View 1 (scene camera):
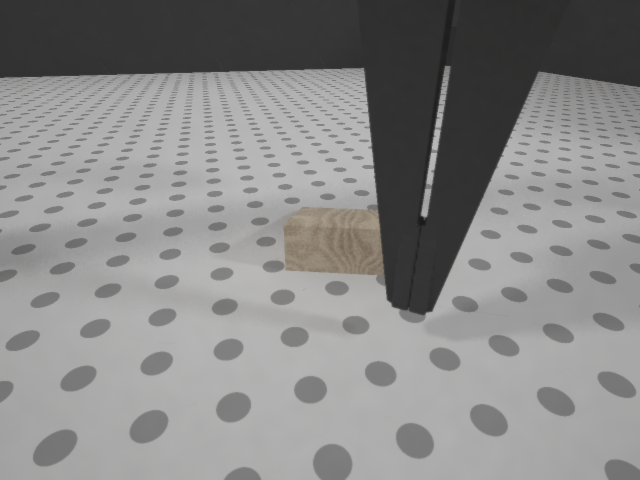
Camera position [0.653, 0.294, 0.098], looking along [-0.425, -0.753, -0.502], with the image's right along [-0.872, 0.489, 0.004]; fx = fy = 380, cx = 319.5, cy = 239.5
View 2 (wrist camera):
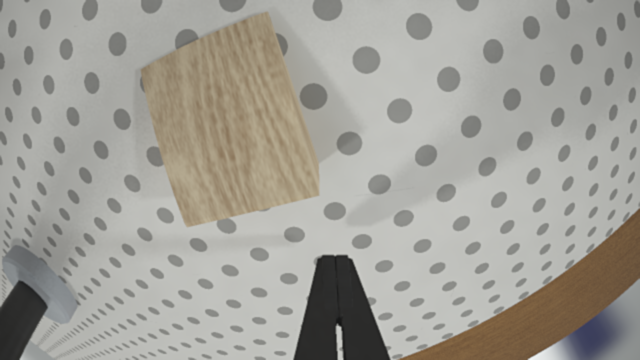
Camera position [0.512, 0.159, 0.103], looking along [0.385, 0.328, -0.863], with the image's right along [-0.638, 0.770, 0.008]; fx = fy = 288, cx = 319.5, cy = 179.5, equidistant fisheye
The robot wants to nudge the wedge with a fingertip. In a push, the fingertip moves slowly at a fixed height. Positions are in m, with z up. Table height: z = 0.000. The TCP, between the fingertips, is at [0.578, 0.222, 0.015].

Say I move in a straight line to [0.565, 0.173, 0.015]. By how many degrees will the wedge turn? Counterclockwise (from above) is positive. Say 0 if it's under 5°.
0

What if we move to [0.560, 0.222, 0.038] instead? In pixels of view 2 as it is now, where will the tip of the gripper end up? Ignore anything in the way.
[371, 276]
